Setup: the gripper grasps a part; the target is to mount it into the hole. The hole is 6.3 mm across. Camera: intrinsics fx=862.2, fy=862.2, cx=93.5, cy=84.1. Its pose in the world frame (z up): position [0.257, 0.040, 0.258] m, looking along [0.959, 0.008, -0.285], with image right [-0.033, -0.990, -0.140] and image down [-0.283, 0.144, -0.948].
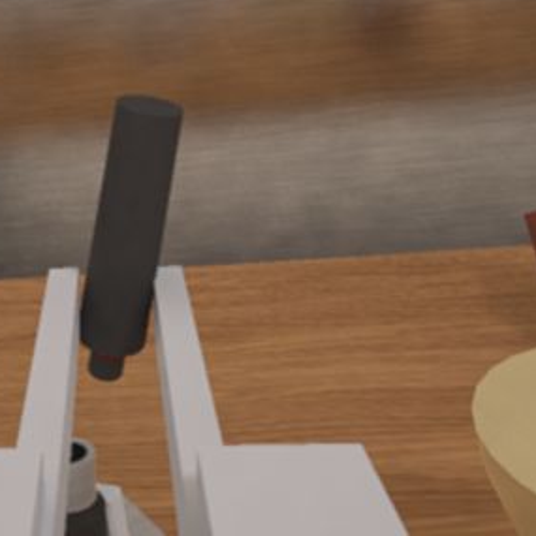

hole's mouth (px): [67, 452]
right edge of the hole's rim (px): [87, 451]
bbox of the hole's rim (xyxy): [47, 441, 87, 463]
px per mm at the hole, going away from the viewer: 3.5
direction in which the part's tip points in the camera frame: [-0.14, 0.95, 0.26]
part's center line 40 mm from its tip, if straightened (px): [98, 124]
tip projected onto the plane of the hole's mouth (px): [106, 442]
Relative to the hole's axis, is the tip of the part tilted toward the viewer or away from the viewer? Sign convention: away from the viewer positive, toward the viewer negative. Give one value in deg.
8
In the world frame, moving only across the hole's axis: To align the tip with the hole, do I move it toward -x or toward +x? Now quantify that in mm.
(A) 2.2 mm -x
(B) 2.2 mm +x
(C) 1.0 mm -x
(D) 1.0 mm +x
A
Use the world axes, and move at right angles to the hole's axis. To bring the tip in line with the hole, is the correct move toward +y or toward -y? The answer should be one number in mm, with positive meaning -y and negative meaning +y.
-6.2
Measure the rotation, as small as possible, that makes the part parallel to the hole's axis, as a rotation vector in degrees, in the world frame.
[-9, 8, 2]
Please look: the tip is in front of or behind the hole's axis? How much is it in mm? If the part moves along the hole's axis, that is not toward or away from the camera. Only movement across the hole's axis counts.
behind, 2.3 mm
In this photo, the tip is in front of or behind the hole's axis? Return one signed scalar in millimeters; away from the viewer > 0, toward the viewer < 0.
2.3
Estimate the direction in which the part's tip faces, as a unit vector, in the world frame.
[-0.01, 0.28, -0.96]
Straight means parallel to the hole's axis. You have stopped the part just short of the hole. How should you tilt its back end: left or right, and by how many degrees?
Left, 9°
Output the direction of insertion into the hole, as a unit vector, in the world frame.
[-0.15, 0.12, -0.98]
